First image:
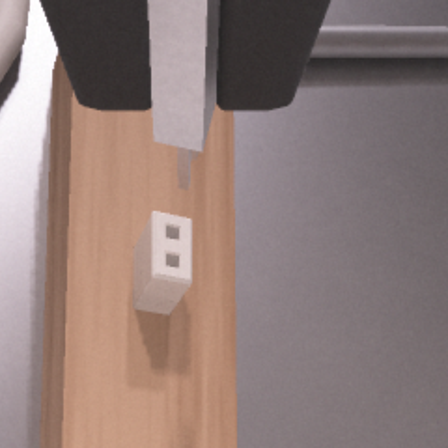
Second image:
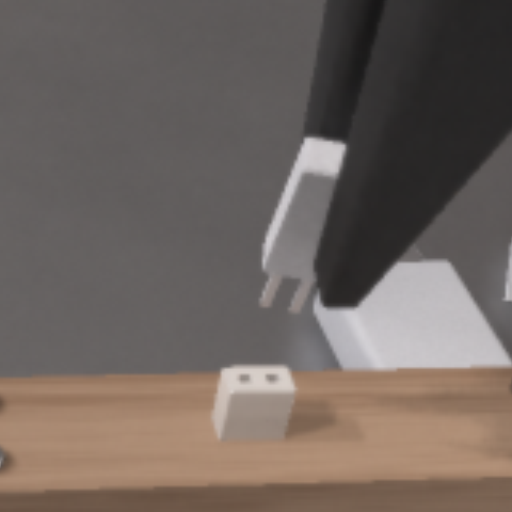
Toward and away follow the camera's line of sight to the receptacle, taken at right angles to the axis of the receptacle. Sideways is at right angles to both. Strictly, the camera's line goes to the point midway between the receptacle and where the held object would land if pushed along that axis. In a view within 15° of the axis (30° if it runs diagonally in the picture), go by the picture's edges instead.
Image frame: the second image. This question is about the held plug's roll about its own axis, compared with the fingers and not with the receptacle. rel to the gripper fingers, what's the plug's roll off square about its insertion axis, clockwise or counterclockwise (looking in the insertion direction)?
clockwise
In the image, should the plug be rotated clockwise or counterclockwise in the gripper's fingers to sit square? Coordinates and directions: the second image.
counterclockwise
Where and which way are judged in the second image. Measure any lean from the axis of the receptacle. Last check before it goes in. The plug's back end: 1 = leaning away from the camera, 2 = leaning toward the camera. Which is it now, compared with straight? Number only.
2
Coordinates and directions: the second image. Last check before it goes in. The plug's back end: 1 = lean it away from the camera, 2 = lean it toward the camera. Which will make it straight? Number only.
1
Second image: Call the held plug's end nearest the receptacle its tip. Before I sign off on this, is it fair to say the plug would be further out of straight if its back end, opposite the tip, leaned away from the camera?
No
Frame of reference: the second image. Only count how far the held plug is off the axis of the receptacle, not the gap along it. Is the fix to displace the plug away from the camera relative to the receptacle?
Yes
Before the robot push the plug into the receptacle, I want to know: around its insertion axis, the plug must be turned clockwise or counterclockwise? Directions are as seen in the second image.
Counterclockwise
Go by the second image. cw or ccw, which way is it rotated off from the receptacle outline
cw
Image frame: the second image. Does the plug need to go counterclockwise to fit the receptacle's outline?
Yes
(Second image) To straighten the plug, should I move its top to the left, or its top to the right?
Top to the left
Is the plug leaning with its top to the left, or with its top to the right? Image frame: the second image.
Top to the right
